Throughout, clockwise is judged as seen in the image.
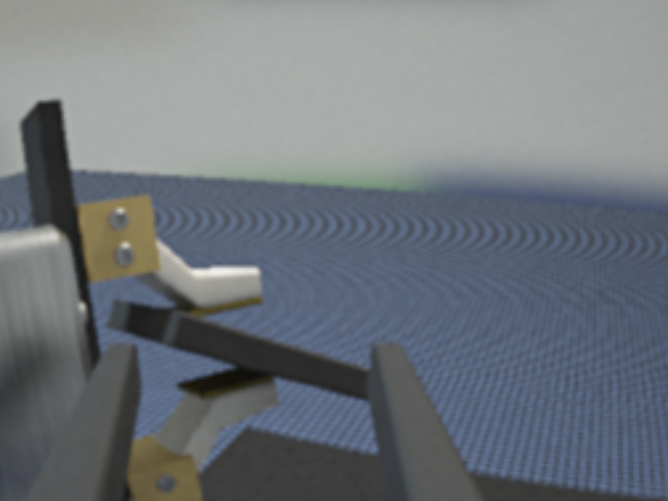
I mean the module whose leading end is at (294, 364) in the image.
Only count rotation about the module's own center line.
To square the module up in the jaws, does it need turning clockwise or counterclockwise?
Counterclockwise
